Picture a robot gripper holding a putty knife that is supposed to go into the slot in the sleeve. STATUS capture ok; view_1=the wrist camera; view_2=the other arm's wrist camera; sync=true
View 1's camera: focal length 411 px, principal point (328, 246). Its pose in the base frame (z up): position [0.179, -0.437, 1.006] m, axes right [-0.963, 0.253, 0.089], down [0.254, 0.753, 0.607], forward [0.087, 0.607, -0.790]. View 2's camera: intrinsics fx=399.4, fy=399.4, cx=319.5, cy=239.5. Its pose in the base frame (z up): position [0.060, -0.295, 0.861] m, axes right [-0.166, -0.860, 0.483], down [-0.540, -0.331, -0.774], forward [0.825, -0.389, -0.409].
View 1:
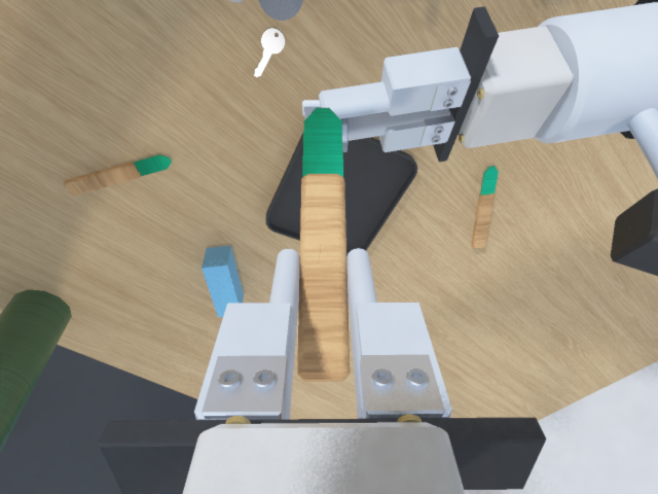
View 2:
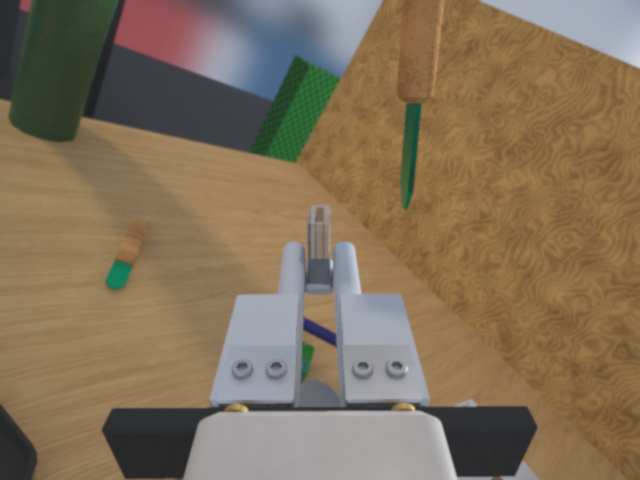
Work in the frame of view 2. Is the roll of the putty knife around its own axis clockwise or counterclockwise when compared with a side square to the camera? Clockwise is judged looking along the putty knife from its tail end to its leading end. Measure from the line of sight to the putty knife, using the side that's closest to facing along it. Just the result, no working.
counterclockwise
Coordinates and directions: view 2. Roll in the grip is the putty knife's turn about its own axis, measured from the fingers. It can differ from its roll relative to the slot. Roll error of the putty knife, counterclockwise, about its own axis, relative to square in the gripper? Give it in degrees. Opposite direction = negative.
0
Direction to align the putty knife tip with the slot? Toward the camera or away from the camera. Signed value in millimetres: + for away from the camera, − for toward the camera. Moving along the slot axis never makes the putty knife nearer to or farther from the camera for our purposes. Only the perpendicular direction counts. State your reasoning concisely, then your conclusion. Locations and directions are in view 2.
View 2: leading end at (404, 207), slot at (319, 214)
View 1: leading end at (322, 108), slot at (325, 147)
Let g be the gap along the axis, d the offset away from view 2's camera, and s the offset to the right in view 2
s ≈ 30.6 mm
In view 2 it looks 2.4 mm out along the axis: 0.95 g + 0.3 d - 0.03 s = 2.4
In view 1 it looks -1.4 mm across the axis (right is positive): -1.0 d + 0.08 s = -1.4
Solving: g = 2.3 mm, d = 3.8 mm
So: -3.8
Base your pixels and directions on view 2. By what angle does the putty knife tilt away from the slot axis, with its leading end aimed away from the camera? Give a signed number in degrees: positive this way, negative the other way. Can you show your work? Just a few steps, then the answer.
If it were straight, the putty knife would be seen about 74° from end-on
It's seen about 73° from end-on
Its tail end leans 74 - 73 = 1° toward the camera, so its leading end points away from the camera
So: 1
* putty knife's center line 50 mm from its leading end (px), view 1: (323, 207)
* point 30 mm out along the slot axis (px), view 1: (325, 198)
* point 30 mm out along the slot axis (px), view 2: (319, 129)
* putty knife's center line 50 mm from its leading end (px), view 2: (417, 56)
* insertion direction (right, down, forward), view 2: [0.00, 0.93, 0.36]
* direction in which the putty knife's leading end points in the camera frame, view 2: [0.00, 0.93, 0.37]
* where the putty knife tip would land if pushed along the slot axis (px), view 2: (403, 213)
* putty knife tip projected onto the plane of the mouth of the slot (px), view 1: (322, 104)
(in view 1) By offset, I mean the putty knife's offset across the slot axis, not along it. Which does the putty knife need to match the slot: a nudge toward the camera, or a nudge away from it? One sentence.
It needs a nudge away from the camera.
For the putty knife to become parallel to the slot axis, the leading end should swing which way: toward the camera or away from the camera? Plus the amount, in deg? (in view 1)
0 deg
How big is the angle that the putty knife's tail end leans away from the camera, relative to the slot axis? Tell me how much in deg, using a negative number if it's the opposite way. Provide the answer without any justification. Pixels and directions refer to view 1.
0
